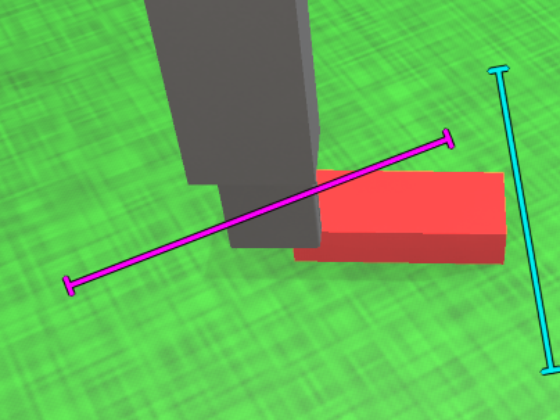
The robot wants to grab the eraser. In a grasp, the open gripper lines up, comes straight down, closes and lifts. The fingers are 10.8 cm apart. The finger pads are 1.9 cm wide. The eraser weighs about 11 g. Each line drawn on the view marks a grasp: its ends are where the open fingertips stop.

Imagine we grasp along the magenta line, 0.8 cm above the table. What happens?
It slips out as the fingers close.
